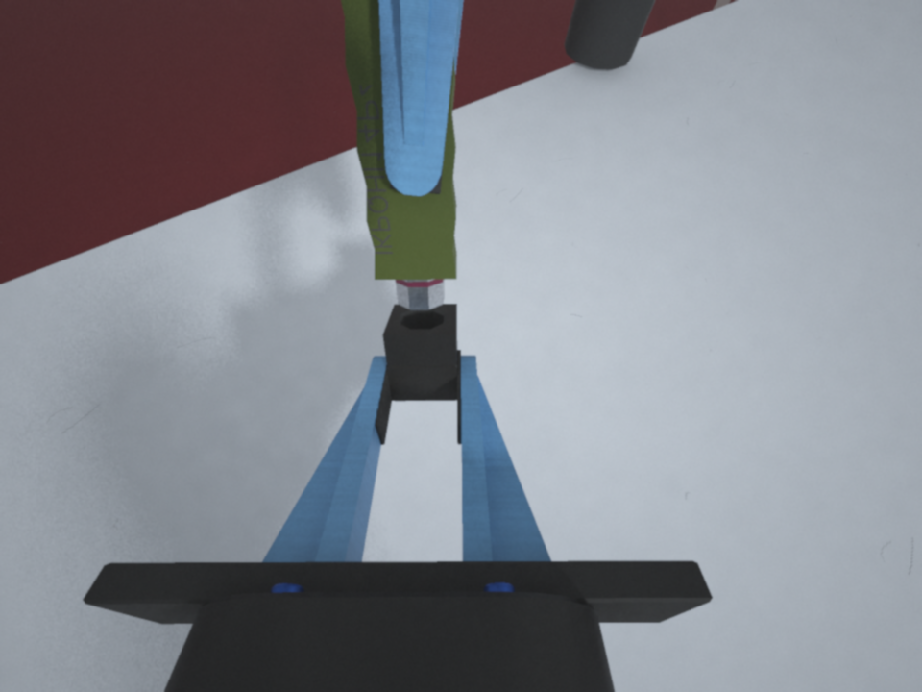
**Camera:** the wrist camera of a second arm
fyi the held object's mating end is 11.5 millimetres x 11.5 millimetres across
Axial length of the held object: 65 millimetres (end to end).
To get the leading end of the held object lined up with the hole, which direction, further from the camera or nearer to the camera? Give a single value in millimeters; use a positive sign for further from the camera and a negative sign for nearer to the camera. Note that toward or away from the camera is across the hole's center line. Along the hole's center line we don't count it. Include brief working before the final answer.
Tip at [421, 300], hole at [422, 317]
Gap along the axis ≈ 10.0 mm
Pushed straight in, it lands at [423, 334]
Its miss has a component of 16.8 px nearer to the camera
Scale that way ≈ 1.66 px/mm
Offset = 16.8 / 1.66 = 10.1 mm
Final answer: +10.1

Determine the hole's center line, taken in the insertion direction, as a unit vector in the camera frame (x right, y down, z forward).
[0.01, 0.86, 0.51]

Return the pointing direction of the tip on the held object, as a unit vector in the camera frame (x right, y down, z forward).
[0.01, 0.86, 0.51]

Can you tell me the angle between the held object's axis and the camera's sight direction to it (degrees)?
66 degrees

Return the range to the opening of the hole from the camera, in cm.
10.4 cm
